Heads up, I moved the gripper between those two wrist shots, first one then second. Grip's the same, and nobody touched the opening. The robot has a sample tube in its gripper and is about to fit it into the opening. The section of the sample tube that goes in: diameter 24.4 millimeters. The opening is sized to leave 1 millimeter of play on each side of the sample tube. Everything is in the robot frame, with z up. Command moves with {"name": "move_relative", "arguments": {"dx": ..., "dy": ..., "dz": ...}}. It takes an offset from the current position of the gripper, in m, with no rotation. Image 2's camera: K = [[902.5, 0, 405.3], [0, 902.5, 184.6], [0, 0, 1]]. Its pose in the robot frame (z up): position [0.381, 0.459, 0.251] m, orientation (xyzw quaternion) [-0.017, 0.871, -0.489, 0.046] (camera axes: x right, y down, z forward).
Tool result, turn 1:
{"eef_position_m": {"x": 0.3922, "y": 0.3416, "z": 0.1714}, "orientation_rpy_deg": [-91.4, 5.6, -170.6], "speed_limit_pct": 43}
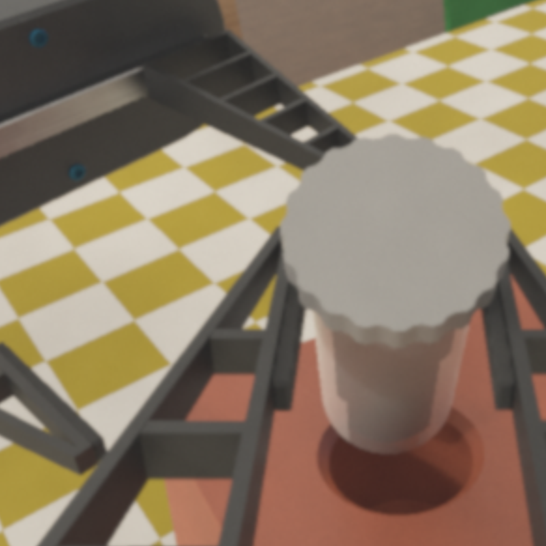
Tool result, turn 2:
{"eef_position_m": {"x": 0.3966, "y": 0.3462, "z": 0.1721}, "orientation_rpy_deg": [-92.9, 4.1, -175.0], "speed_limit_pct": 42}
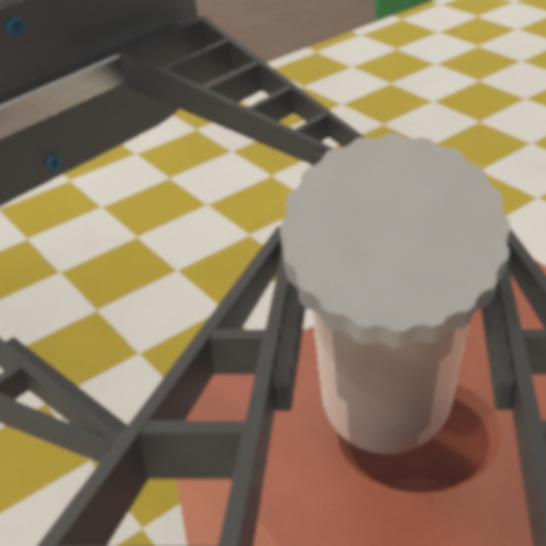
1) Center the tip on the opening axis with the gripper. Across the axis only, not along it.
{"name": "move_relative", "arguments": {"dx": -0.0062, "dy": 0.0034, "dz": -0.0002}}
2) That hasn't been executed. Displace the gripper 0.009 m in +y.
{"name": "move_relative", "arguments": {"dx": 0.0000, "dy": 0.0090, "dz": 0.0000}}
